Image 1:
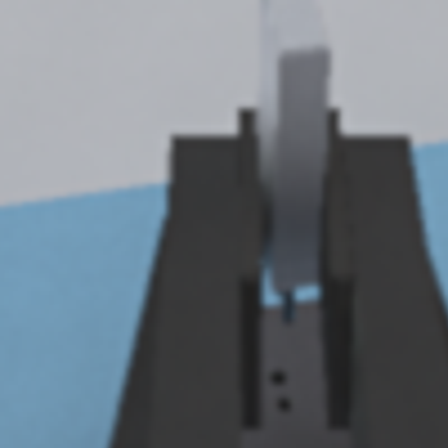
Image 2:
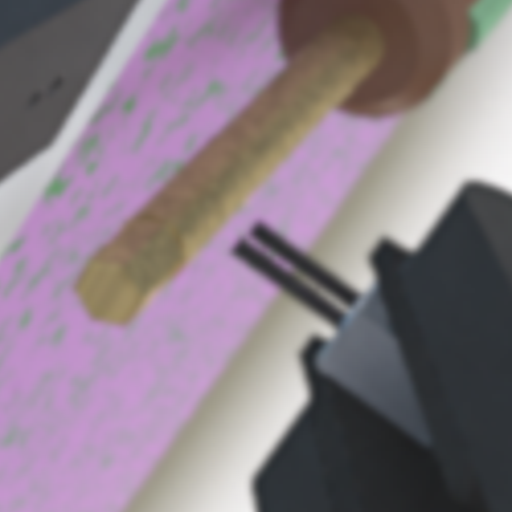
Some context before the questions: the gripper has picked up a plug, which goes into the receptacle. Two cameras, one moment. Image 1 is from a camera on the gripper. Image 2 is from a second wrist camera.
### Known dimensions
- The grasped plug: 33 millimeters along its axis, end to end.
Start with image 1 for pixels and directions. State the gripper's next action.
It's lined up and straight, so guide it straight in.
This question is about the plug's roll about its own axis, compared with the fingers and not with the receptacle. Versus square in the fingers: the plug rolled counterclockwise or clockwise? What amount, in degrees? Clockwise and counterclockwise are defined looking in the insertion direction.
Unclear from this view: somewhere between 6° clockwise and 23° counterclockwise. A closer look or another angle would help.
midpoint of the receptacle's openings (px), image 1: (281, 390)
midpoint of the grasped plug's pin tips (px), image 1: (284, 306)
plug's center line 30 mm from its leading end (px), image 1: (294, 48)
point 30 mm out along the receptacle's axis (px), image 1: (289, 156)
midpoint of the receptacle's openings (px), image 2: (45, 92)
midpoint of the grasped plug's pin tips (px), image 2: (244, 235)
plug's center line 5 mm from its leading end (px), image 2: (331, 298)
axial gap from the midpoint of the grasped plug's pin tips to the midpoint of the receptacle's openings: 12 mm
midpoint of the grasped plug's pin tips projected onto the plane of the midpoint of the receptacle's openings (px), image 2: (45, 92)
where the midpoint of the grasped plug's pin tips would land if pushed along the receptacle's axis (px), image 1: (281, 391)
